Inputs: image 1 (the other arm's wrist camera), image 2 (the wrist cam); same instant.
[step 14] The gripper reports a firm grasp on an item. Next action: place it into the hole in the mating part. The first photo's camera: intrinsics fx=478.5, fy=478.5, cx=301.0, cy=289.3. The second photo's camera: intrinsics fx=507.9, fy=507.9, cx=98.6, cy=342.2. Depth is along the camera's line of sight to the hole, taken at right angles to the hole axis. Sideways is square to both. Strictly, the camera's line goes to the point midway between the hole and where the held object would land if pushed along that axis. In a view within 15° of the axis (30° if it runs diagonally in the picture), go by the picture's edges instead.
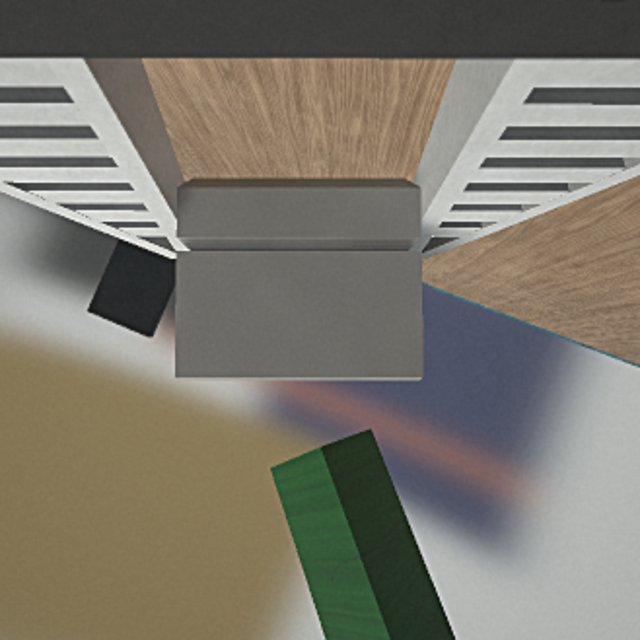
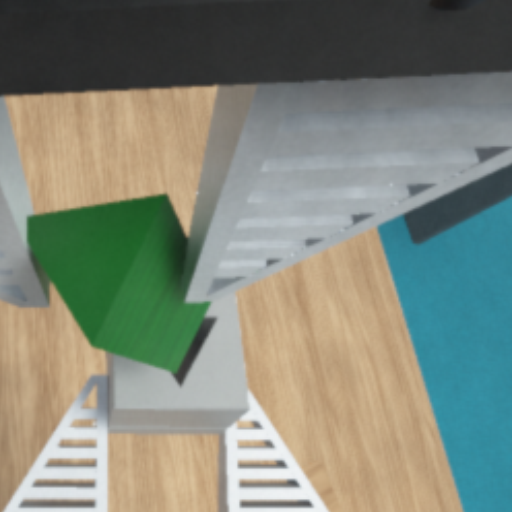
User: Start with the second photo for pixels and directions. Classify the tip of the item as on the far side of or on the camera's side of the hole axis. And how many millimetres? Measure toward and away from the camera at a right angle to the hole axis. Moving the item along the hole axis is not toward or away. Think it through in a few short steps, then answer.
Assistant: The second photo: tip at [173, 325], hole at [177, 338]
The first photo: tip at [320, 447], hole at [299, 365]
Let g be the gap along the axis, d the offset away from the second photo's camera, and s the offset to the right in the second photo
s ≈ -2.2 mm
In the second photo it looks 2.5 mm out along the axis: 0.44 g + 0.9 d + 0.02 s = 2.5
In the first photo it looks 13.4 mm out along the axis: 0.99 g - 0.1 d + 0.05 s = 13.4
Solving: g = 13.3 mm, d = -3.7 mm
=> Camera's side, 3.7 mm
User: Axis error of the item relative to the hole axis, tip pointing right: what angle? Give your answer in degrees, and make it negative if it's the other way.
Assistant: 11
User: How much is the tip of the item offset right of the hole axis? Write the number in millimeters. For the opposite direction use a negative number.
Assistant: -2.2
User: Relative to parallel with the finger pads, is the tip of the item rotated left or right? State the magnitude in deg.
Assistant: Right, 15°
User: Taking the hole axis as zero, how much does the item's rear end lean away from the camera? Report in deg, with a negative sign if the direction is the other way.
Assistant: -24
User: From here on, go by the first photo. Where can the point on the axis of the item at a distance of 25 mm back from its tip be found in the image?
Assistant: [381, 613]
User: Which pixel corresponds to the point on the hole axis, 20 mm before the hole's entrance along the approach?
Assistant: [299, 484]
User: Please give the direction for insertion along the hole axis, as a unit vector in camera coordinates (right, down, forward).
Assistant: [0.00, -1.00, 0.05]
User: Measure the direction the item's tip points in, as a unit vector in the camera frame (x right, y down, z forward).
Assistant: [-0.35, -0.88, 0.32]
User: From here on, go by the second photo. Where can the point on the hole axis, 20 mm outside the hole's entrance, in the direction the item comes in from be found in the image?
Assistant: [194, 301]
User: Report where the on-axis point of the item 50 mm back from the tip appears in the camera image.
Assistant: [112, 272]
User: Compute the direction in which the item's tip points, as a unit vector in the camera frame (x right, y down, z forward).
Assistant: [0.30, 0.11, 0.95]
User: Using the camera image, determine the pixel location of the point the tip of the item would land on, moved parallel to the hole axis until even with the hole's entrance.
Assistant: [163, 347]
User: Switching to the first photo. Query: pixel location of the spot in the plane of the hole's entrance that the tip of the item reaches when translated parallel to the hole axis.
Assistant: [320, 367]
